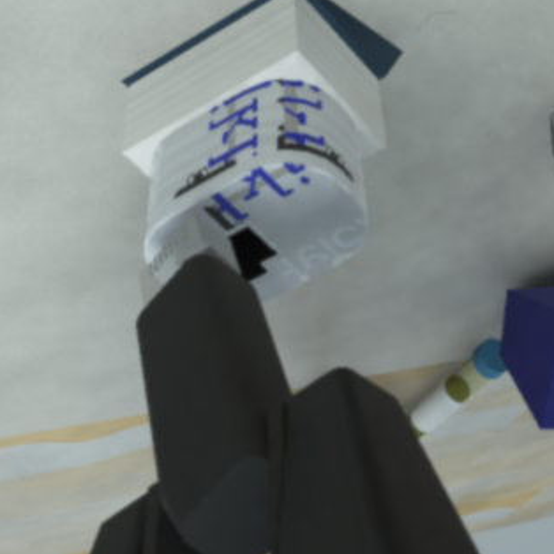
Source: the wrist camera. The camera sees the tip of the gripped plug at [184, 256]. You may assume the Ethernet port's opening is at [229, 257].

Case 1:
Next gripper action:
Swing the gripped plug's tail end 8° left and 21° farther from the camera, pivoting on its tip. Roll it 10° clockwise, as seen from its tail end. Move the gripped plug 6 mm right and 8 mm farther from the camera. Then push it straight in.
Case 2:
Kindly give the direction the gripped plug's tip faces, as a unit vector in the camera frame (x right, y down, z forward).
[-0.15, -0.21, 0.97]
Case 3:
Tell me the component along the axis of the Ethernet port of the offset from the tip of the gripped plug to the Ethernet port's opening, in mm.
8 mm
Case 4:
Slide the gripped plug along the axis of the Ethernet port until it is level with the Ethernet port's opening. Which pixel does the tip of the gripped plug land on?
[186, 215]
